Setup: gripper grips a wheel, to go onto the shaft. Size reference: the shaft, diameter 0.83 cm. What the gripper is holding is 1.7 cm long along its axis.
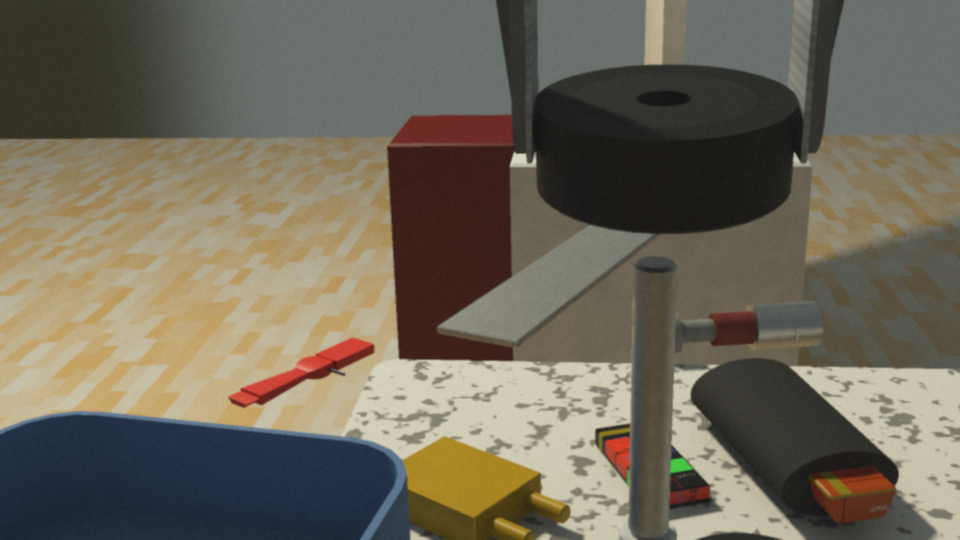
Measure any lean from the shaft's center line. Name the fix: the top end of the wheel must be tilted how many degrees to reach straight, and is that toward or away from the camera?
6.4 degrees away from the camera

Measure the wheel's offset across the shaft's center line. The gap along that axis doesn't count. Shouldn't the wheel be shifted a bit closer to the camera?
Yes

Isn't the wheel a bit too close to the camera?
No

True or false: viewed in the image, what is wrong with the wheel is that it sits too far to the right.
True

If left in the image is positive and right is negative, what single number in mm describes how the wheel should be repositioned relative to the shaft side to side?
+0.7 mm
